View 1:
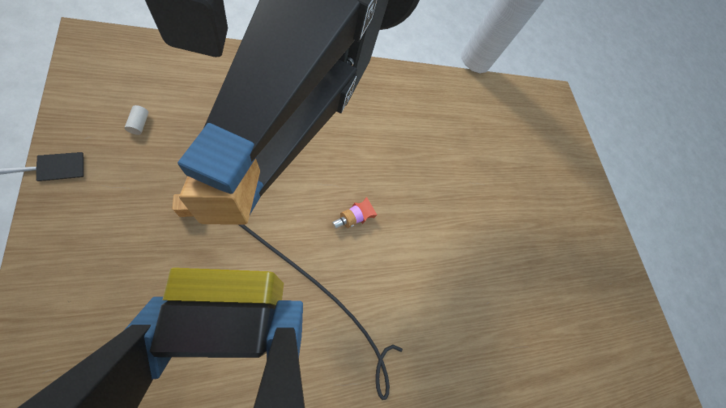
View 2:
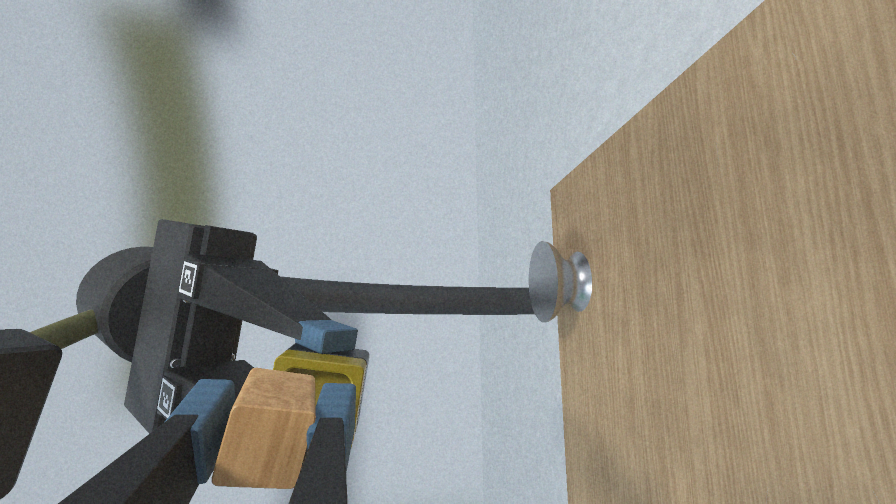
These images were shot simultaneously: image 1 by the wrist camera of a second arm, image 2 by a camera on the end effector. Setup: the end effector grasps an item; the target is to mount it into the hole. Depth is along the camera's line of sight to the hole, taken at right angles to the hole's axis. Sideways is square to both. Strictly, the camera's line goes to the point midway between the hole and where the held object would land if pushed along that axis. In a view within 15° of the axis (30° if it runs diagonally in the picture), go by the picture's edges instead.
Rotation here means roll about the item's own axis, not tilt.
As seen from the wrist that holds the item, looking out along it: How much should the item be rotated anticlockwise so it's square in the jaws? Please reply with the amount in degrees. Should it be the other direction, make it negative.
10.8
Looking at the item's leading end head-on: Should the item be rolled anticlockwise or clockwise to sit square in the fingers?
Clockwise
